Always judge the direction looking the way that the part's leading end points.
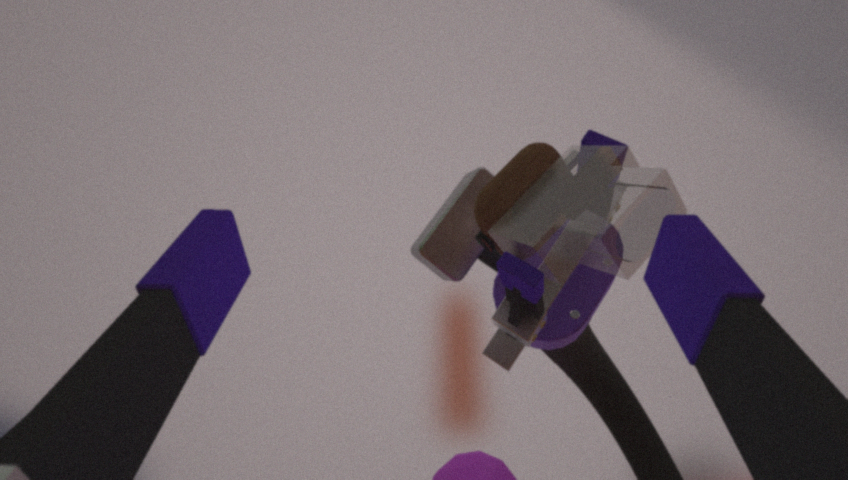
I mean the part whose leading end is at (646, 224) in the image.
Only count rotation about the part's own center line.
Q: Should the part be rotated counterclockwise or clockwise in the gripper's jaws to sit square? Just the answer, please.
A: Clockwise
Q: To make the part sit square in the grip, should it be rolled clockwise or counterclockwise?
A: Clockwise
